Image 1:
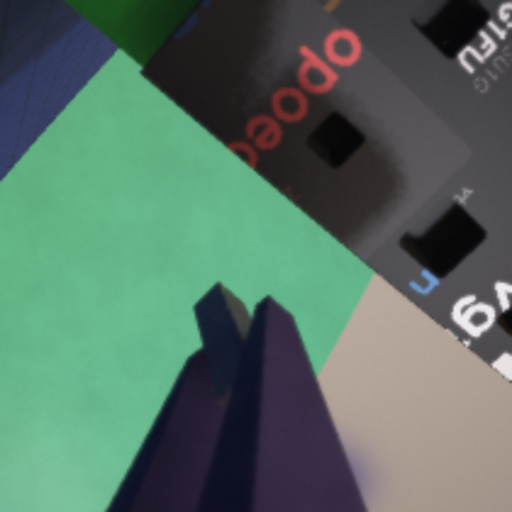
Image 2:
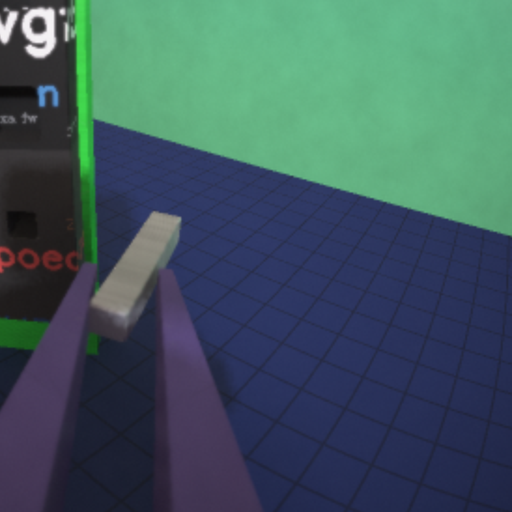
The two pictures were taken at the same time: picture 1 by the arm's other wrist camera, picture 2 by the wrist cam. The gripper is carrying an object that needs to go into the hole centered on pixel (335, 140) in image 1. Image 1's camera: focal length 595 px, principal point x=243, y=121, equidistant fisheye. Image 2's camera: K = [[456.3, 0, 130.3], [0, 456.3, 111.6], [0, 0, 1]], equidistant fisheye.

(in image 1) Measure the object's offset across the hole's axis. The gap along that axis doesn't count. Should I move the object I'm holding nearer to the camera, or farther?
I should move it nearer.

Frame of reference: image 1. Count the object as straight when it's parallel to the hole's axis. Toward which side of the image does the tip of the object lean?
Left

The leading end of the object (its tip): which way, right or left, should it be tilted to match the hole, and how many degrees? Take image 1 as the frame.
Right, 12°

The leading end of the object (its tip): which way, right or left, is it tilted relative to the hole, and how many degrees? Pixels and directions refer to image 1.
Left, 12°

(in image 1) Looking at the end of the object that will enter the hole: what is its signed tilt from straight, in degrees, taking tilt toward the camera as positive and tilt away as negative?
-13°

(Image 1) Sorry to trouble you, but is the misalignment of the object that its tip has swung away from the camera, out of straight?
Yes

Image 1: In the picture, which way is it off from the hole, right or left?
left

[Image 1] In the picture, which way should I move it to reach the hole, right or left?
right

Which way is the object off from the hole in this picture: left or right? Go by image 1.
left
